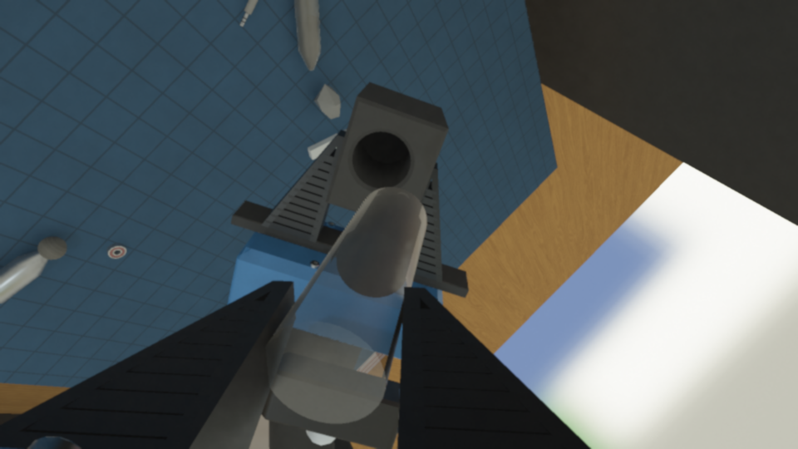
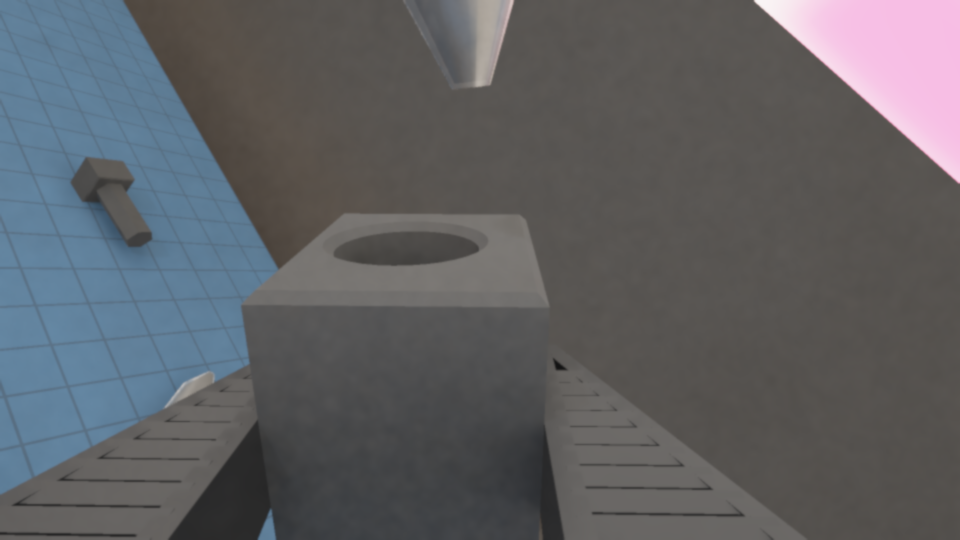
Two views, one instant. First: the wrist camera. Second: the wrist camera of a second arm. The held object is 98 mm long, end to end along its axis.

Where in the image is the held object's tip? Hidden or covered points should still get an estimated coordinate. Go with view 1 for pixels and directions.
(401, 199)
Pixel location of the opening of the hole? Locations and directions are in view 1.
(381, 161)
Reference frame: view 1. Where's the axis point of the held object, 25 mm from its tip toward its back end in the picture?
(390, 224)
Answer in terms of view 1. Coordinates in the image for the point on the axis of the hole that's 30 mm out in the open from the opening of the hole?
(375, 183)
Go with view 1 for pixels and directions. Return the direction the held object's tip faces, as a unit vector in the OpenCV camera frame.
[0.15, -0.38, 0.91]
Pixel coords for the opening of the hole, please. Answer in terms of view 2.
(406, 240)
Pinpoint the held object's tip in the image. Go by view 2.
(471, 87)
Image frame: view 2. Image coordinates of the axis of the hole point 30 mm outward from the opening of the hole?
(399, 57)
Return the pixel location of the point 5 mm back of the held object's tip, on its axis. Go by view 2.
(467, 52)
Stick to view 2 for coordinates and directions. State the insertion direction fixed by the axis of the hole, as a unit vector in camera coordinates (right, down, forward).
[0.00, 0.95, 0.32]
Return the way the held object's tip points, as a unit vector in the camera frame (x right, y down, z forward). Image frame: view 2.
[0.12, 0.93, 0.34]
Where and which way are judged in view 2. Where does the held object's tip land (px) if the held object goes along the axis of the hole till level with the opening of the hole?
(471, 247)
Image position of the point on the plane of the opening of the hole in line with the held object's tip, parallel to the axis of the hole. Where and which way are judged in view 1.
(403, 179)
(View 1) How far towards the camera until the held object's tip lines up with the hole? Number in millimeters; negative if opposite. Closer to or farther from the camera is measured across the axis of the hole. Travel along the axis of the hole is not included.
+6.1
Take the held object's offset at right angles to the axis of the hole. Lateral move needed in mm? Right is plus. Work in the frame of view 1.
-10.6 mm
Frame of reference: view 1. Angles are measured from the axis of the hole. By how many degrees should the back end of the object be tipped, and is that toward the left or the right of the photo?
7°, toward the right.
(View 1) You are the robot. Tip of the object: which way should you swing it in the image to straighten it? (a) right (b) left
b
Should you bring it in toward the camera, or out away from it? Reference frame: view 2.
Out away from it
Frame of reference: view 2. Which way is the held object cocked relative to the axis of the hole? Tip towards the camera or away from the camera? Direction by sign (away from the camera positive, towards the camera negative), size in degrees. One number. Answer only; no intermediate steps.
+1
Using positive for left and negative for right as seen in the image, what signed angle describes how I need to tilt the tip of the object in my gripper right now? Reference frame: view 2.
7°
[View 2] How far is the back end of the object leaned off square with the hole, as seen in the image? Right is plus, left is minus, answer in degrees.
-7°
